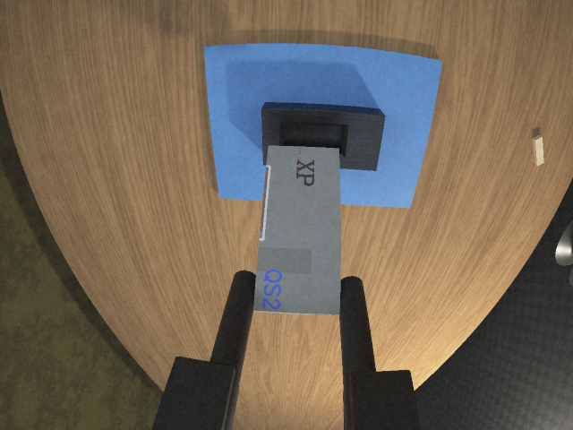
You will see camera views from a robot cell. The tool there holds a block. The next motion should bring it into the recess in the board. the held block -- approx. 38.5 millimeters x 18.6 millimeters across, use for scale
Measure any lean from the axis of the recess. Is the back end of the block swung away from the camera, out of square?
Yes

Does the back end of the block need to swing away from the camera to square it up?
No

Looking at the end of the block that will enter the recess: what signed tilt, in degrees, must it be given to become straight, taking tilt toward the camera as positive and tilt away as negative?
-32°

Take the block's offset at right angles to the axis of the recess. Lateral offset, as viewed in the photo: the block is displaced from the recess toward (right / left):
Left
